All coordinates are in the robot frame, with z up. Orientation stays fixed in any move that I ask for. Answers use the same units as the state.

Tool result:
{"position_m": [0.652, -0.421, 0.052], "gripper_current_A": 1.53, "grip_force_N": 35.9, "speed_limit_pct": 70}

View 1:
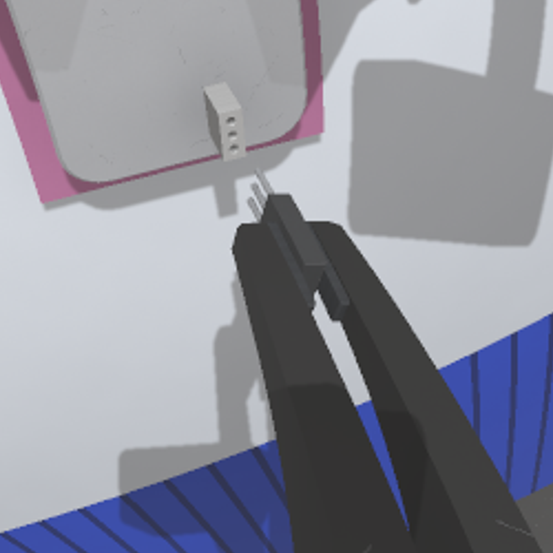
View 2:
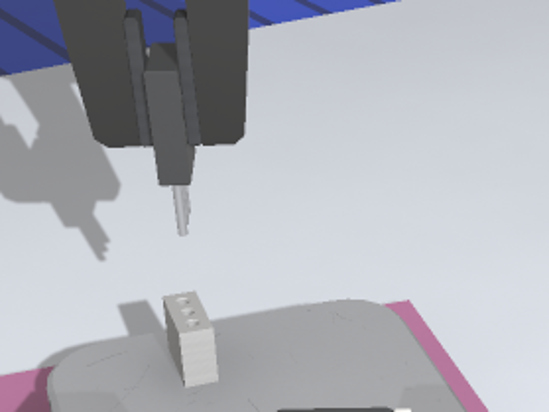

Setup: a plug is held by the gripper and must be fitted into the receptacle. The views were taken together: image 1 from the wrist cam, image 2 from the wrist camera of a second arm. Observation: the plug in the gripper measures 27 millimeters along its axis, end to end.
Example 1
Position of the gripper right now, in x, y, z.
[0.652, -0.421, 0.052]
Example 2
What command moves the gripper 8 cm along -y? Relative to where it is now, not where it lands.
[0.000, -0.080, 0.000]
